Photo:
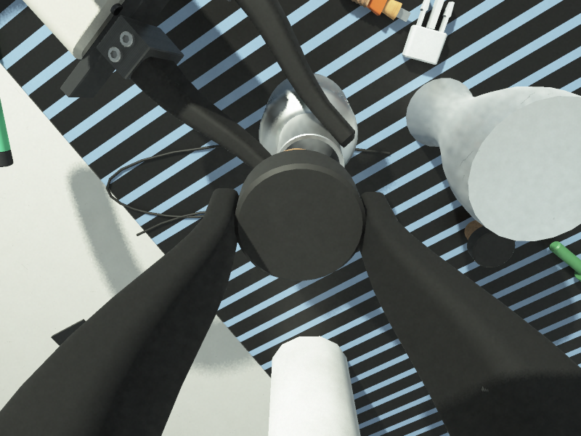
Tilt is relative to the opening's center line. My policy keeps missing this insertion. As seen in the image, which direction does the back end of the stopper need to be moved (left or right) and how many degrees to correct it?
Left, 2 degrees
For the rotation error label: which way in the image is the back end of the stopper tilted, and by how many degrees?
Right, 2°
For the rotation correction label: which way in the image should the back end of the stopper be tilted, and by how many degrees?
Left, 2°
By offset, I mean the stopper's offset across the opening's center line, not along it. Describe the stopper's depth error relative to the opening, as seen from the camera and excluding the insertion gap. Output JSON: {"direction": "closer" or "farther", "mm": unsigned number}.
{"direction": "closer", "mm": 7}
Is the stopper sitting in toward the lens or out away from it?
in
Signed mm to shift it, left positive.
-4 mm
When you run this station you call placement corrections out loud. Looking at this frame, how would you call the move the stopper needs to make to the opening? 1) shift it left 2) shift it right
2
